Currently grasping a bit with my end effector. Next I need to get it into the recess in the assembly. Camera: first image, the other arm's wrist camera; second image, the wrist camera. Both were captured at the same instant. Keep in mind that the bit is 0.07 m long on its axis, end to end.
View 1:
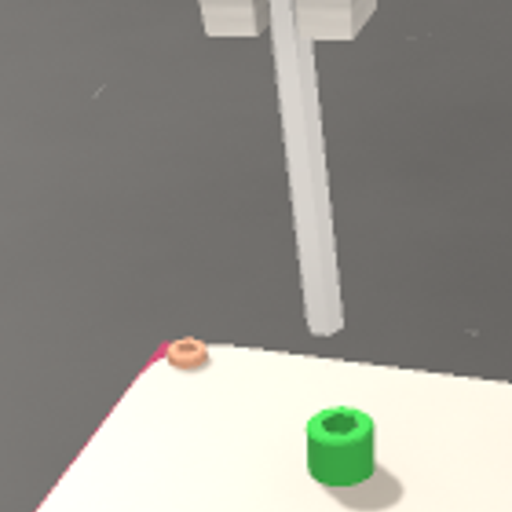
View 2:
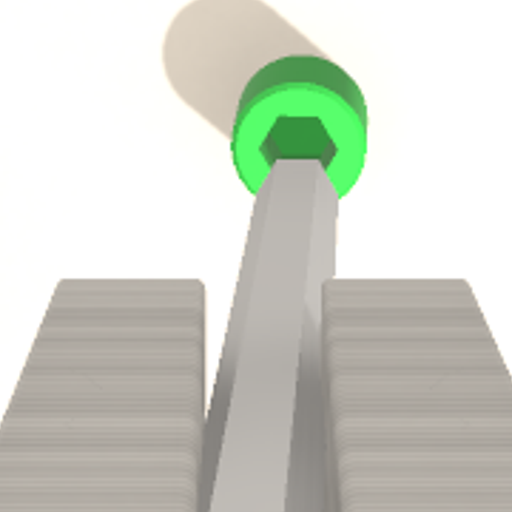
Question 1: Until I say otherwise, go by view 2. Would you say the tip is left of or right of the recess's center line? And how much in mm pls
right, 0.3 mm
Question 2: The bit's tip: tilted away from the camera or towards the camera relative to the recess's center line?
away
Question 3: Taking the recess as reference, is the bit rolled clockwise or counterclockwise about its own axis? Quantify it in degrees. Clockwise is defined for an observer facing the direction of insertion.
0 degrees
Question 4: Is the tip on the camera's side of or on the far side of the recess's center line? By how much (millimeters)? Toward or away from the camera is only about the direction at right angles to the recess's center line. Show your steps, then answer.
View 2: tip at (297,194), recess at (298,149)
View 1: tip at (325,326), recess at (340,423)
Let g be the gap along the axis, d the offset away from view 2's camera, and s the offset to the right in view 2
s ≈ 0.3 mm
In view 2 it looks 2.7 mm out along the axis: 0.31 g + 0.95 d = 2.7
In view 1 it looks 12.8 mm out along the axis: 0.83 g + 0.5 d + 0.24 s = 12.8
Solving: g = 17.0 mm, d = -2.7 mm
=> camera's side, 2.7 mm
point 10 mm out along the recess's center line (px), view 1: (337,360)
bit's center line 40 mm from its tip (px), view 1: (294,62)
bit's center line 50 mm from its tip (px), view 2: (267,418)
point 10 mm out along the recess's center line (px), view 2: (292,198)
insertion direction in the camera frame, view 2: [0.06, -0.18, 0.98]
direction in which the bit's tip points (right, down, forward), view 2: [0.05, -0.04, 1.00]
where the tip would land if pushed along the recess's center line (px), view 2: (307,112)
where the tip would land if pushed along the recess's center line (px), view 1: (329,433)
